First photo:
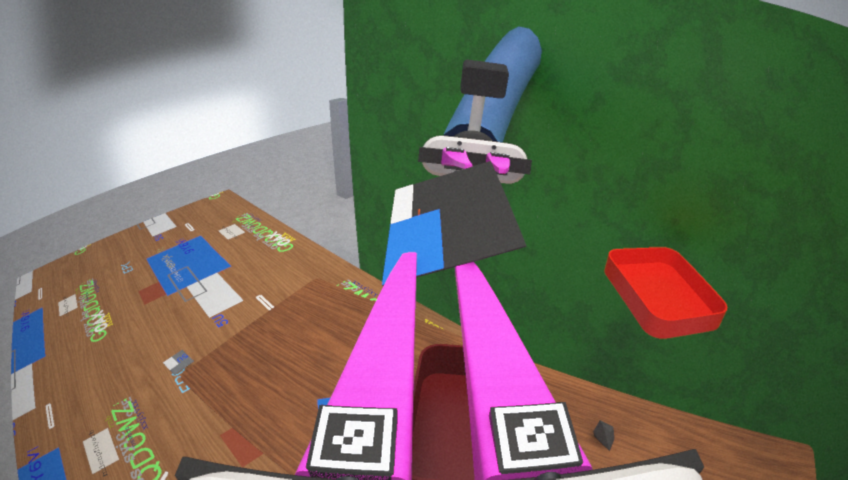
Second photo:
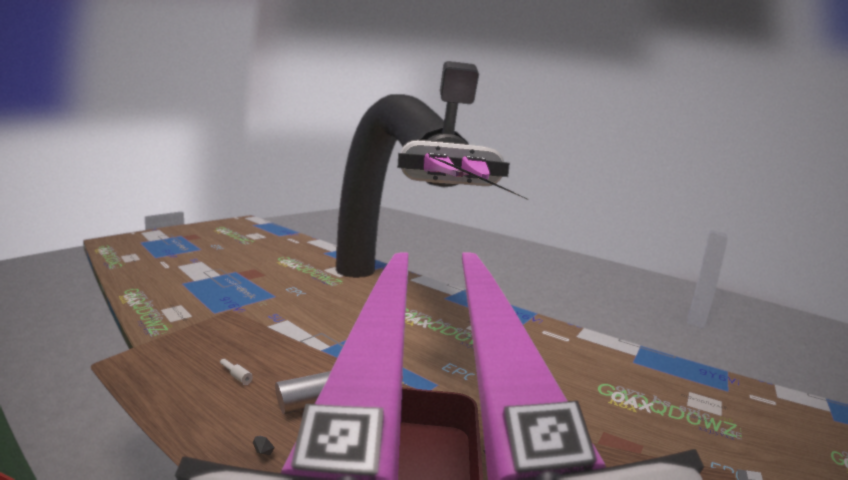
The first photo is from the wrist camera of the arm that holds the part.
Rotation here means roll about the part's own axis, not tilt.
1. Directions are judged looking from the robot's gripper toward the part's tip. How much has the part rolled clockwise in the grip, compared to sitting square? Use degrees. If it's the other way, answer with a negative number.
-19
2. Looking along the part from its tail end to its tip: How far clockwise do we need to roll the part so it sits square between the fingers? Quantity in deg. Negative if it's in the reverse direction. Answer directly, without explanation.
19
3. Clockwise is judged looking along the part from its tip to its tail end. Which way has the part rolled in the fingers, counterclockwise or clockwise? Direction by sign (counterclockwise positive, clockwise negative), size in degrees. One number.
-19
